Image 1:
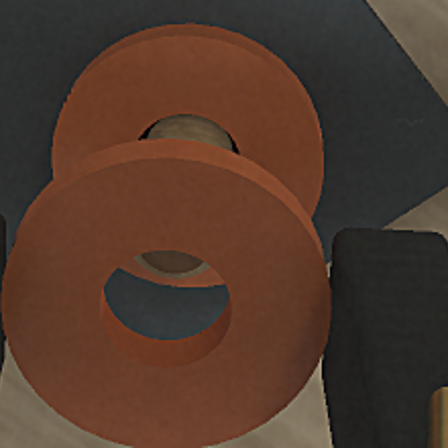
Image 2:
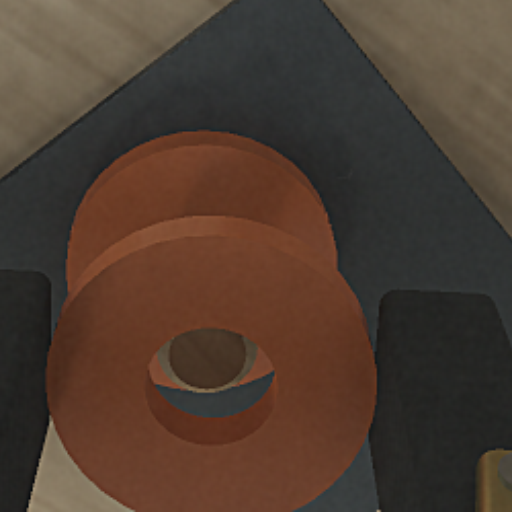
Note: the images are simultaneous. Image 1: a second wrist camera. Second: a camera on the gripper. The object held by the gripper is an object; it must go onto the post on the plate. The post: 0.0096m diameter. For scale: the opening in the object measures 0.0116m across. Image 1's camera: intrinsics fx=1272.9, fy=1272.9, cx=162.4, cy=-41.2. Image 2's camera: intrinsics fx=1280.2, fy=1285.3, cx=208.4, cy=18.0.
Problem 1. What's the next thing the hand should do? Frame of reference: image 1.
Swing the object's tail end 4° left, pivoting on its leading end. Move the object 2.2 mm towards the camera. Then slide it straight on.

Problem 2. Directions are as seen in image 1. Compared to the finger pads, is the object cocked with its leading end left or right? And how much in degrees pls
0°
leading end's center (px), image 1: (166, 284)
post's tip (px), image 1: (173, 238)
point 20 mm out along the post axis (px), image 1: (153, 359)
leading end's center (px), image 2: (212, 361)
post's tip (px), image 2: (207, 355)
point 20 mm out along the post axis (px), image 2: (216, 491)
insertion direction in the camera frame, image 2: [-0.03, -0.29, 0.96]
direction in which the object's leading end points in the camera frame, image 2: [0.03, -0.28, 0.96]
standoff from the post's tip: 4.6 mm
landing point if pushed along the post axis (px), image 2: (210, 334)
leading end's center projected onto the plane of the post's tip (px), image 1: (171, 259)
